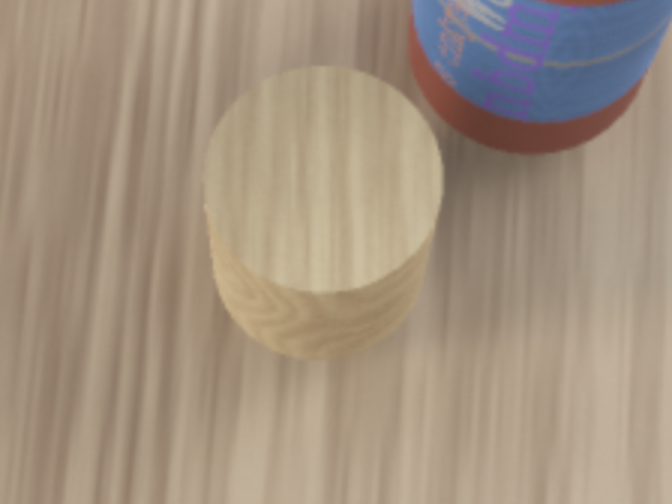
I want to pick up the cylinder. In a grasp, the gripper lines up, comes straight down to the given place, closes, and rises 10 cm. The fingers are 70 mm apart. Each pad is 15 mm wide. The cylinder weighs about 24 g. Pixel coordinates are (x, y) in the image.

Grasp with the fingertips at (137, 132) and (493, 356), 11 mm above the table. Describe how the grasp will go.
It's held firmly, and lifts cleanly.
